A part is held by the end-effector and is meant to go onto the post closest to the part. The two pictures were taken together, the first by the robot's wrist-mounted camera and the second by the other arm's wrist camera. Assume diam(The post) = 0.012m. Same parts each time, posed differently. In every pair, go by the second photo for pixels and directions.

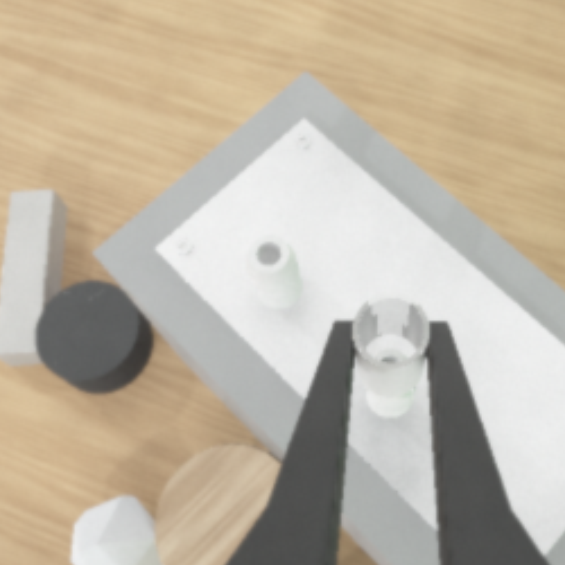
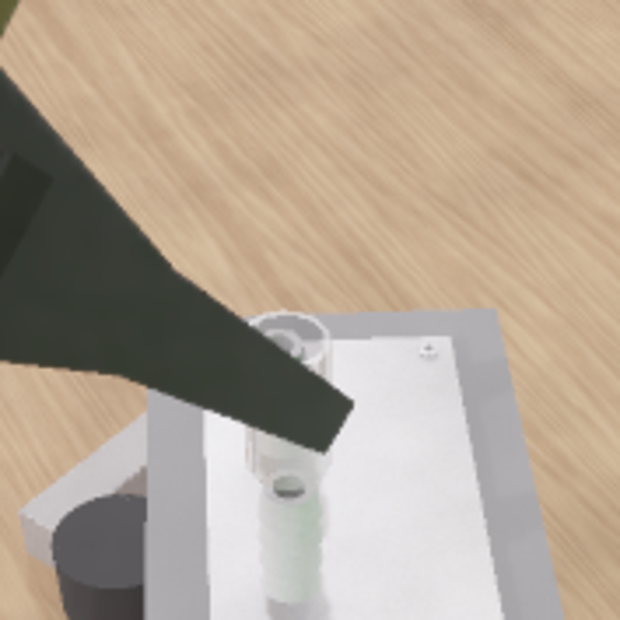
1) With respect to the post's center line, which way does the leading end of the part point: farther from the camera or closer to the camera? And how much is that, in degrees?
0°
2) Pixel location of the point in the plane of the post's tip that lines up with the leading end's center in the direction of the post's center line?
[289, 487]

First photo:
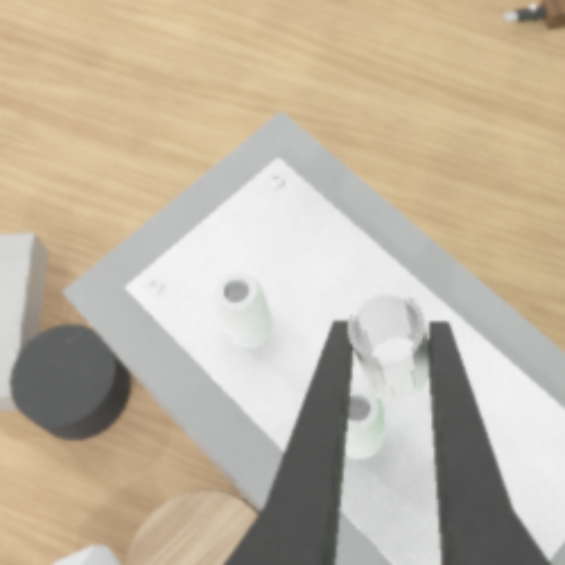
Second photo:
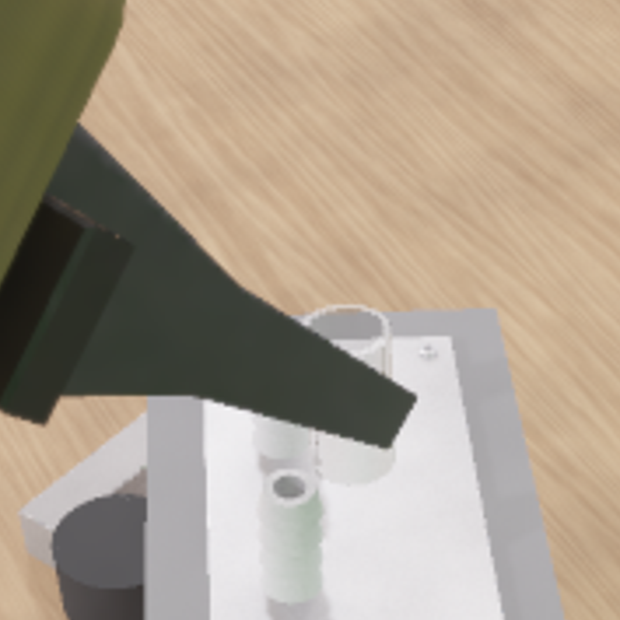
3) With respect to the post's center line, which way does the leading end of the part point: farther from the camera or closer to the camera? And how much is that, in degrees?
closer, 3°
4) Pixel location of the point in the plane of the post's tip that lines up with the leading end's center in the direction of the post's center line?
[353, 490]
